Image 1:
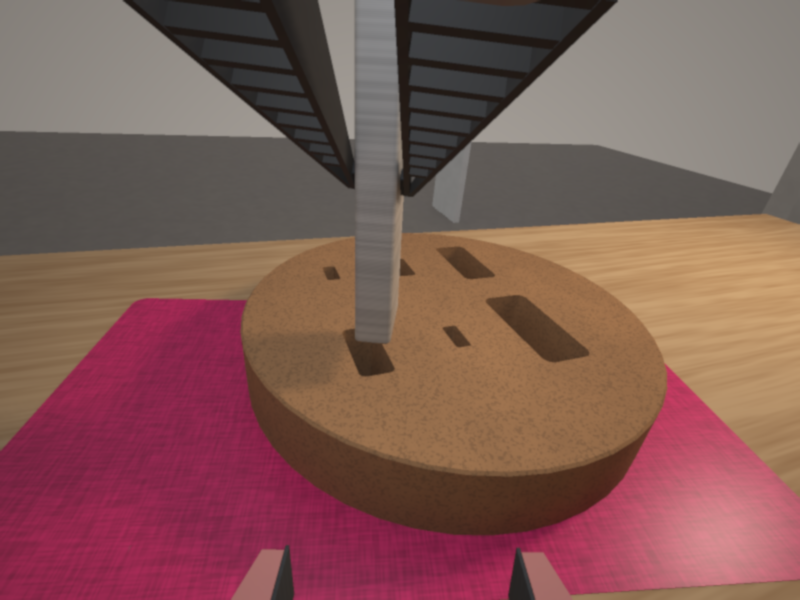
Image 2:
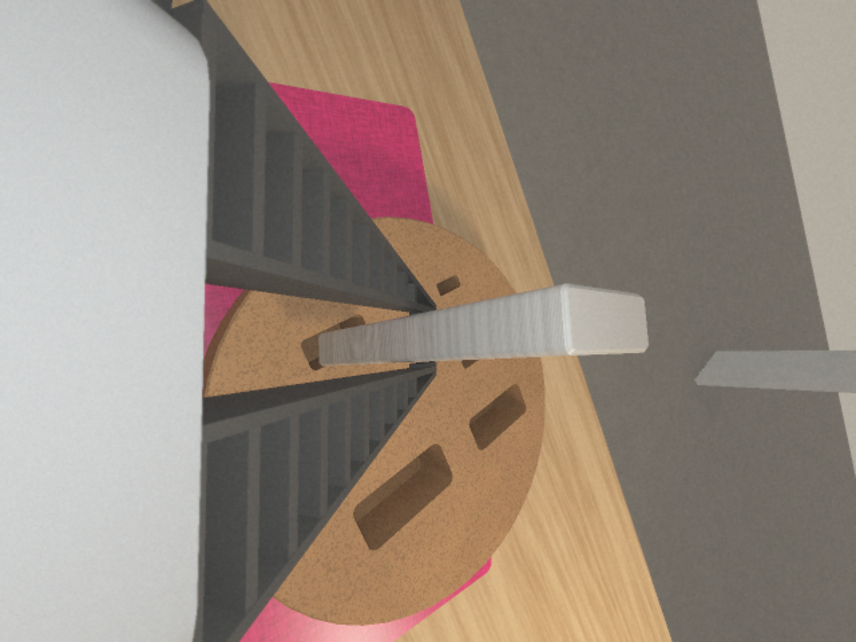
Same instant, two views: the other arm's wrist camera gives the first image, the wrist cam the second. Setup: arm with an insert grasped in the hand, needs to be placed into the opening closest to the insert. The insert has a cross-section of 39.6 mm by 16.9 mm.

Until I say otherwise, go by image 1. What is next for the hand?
Tilt the insert's rear end 2 degrees nearer to the camera, pivoting on its tip. Turn it 25 degrees anticlockwise, as seen from its rear end. Shift the insert 4.8 mm to the left and 0.9 mm nearer to the camera. Then guide it straight in.
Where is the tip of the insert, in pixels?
(377, 322)
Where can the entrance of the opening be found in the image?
(367, 349)
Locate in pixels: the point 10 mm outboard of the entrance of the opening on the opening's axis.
(367, 334)
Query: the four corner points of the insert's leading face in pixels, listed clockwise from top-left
(369, 304), (395, 306), (387, 344), (357, 341)
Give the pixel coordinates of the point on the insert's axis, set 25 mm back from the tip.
(379, 278)
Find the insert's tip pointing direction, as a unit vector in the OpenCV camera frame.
[-0.05, 0.88, 0.47]
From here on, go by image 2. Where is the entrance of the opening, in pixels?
(338, 341)
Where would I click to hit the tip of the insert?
(352, 349)
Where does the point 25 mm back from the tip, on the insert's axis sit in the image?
(375, 346)
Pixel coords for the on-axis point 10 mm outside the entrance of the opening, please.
(345, 340)
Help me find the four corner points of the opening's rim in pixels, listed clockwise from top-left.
(298, 342), (360, 312), (373, 340), (313, 372)
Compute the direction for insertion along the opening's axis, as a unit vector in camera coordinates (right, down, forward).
[-0.58, 0.07, 0.81]
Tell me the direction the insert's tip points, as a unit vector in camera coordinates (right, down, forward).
[-0.60, 0.10, 0.79]
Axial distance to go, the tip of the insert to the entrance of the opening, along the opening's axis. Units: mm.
16.7 mm
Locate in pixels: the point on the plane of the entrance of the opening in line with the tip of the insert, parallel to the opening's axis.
(340, 349)
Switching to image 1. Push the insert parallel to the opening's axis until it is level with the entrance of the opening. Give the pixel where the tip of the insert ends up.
(376, 349)
